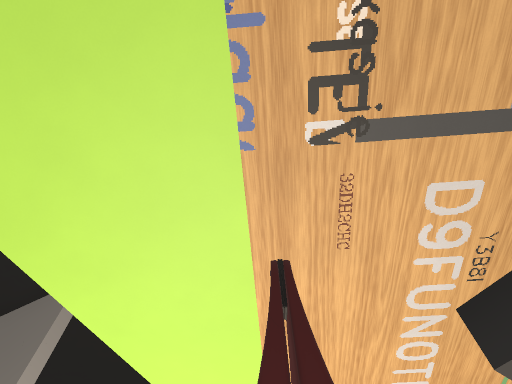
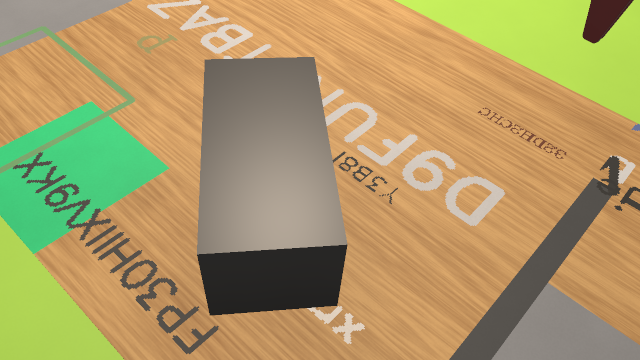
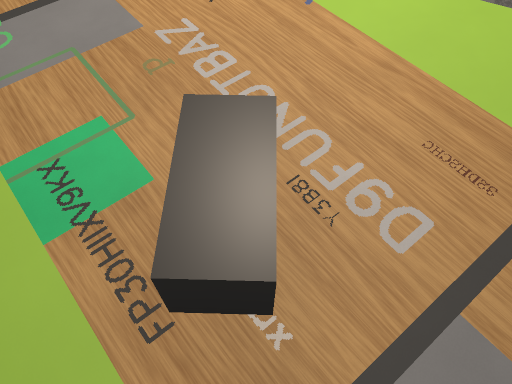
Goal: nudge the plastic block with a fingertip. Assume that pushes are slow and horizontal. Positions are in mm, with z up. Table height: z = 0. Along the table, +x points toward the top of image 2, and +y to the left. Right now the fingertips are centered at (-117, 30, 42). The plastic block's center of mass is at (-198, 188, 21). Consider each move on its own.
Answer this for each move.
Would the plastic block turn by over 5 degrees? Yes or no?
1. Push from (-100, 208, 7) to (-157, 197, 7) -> No
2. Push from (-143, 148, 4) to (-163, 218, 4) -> Yes
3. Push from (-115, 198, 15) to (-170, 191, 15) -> No
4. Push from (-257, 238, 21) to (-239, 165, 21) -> Yes
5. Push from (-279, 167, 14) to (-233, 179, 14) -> No
